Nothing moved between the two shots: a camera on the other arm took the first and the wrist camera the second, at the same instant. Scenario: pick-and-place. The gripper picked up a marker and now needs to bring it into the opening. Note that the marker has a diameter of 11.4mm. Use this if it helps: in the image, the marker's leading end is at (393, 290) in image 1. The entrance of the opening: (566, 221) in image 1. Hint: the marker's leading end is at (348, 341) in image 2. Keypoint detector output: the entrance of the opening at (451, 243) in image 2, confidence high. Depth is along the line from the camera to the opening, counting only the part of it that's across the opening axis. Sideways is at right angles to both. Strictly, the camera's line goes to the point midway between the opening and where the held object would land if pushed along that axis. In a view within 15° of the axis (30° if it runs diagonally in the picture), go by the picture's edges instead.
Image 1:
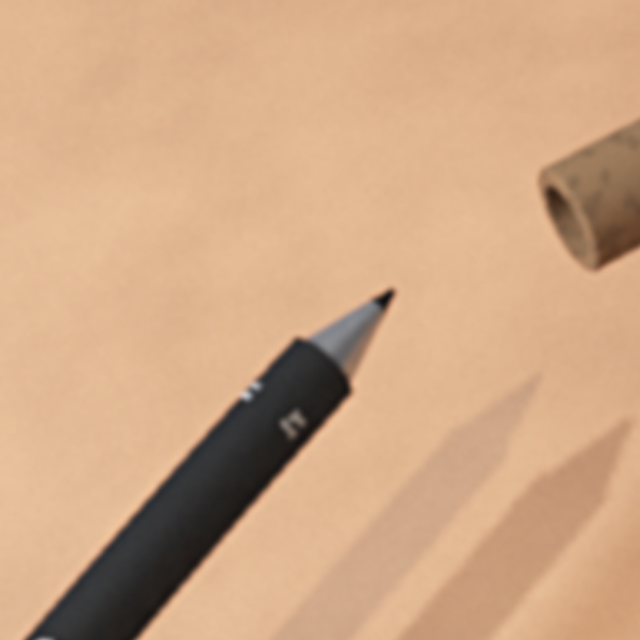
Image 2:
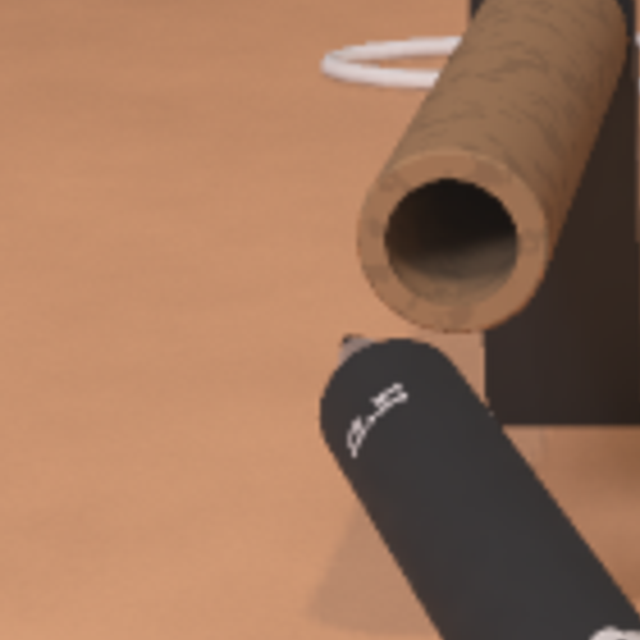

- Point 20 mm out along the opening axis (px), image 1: (447, 285)
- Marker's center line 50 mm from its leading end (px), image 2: (510, 584)
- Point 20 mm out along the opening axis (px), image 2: (417, 313)
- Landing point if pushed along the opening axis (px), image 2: (400, 244)
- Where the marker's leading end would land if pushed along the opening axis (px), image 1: (551, 205)

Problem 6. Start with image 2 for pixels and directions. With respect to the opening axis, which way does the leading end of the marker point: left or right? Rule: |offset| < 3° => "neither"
Left

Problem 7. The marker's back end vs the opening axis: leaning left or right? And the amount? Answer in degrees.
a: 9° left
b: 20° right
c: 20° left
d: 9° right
b

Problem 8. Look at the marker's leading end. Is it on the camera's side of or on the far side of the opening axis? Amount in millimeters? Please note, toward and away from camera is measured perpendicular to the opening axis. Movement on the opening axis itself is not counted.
Far side, 2.3 mm

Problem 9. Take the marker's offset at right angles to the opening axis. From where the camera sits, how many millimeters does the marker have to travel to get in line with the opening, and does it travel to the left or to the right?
3.9 mm, to the right

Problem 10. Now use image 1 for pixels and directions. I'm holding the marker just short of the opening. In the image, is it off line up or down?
up
